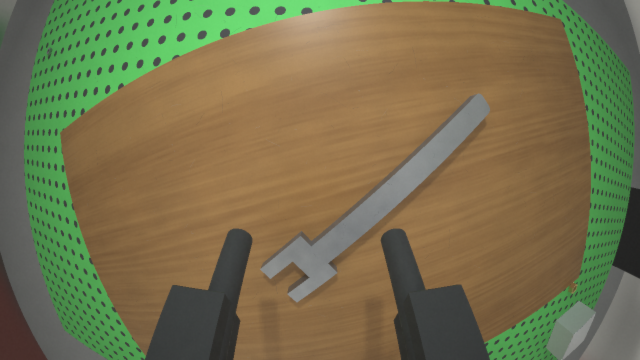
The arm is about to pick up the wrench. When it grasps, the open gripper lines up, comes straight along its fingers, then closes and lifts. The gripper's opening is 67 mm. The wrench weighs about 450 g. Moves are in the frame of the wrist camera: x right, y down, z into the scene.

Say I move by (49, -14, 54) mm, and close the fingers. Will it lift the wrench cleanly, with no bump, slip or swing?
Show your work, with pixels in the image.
Open fingertips: (339, 202) and (424, 200)
Their height above the table: 10 mm
Way in: clear.
The fingers overlap it by 5 mm from their tips.
They meet a corner or a slope.
That's too steep for friction to hold.
Answer: No

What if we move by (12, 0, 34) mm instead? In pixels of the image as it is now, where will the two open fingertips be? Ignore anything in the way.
(284, 227) and (386, 225)

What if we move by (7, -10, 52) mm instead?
(281, 209) and (373, 208)
